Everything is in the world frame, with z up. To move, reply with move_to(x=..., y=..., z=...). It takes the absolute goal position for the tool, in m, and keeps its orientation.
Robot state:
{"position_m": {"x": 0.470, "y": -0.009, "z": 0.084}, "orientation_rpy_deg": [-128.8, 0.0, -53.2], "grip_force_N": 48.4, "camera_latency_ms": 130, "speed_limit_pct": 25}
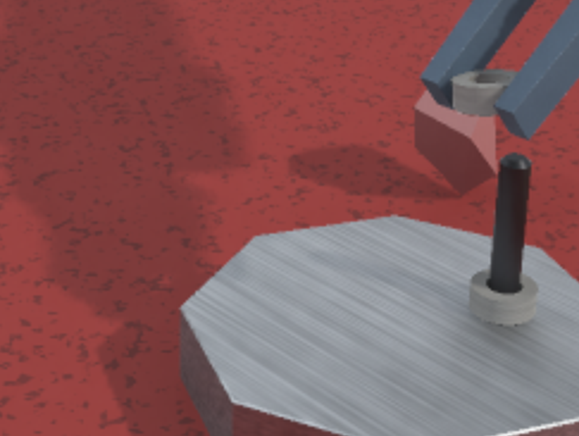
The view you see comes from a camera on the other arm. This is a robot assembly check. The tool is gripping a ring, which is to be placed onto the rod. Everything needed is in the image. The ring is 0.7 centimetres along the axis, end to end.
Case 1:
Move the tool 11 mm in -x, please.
move_to(x=0.459, y=-0.009, z=0.084)
